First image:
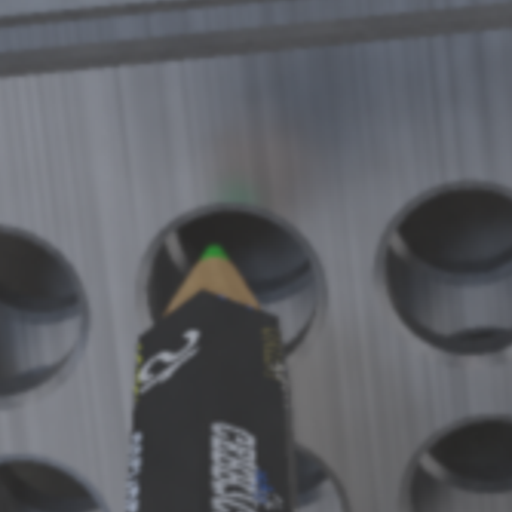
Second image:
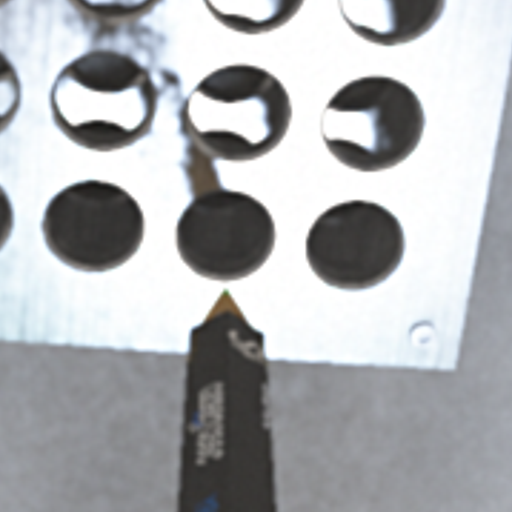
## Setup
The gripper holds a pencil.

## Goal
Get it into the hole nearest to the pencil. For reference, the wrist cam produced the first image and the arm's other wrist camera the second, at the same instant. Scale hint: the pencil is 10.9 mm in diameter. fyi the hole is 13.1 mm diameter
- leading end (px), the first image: (214, 253)
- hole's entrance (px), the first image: (230, 296)
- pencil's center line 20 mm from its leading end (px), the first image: (214, 358)
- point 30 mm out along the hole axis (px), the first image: (199, 420)
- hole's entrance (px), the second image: (225, 236)
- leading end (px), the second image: (225, 290)
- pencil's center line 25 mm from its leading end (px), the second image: (225, 363)
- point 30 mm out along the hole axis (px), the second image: (238, 342)
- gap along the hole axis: 6.3 mm
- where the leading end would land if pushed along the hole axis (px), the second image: (223, 269)
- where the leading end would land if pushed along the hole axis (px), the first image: (220, 231)
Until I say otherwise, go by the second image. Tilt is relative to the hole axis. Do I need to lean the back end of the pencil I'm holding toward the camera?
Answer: No.
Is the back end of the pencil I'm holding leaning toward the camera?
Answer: Yes.
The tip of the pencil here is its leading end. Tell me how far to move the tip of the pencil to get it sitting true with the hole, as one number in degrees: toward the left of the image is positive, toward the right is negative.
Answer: 2°
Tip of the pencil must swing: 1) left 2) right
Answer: 1
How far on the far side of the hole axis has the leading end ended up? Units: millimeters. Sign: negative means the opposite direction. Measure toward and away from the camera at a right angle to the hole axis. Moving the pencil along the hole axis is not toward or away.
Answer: 5.0
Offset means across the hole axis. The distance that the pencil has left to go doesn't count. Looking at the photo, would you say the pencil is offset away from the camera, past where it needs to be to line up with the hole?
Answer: Yes
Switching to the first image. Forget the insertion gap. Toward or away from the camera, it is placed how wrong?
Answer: Too much toward the camera
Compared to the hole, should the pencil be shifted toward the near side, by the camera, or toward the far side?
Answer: Toward the far side, 4.7 mm.
